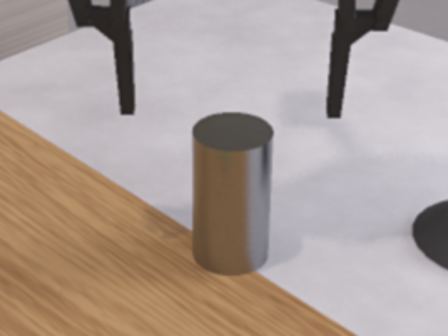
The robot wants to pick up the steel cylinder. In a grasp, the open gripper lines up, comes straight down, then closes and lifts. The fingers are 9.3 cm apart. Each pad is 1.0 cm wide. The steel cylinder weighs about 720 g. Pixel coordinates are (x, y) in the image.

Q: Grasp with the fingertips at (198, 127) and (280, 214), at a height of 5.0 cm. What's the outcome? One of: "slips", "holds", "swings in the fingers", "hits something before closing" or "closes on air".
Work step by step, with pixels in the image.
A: Way in: clear.
The fingers overlap it by 2.3 cm from their tips.
Width at the pads: 3.9 cm
Once gripped, the pads press on it head-on.
Weight: about 720 g
Center of mass: (231, 194), 0.3 cm horizontally from the middle of where it's gripped
The pads can hold that.
Answer: holds
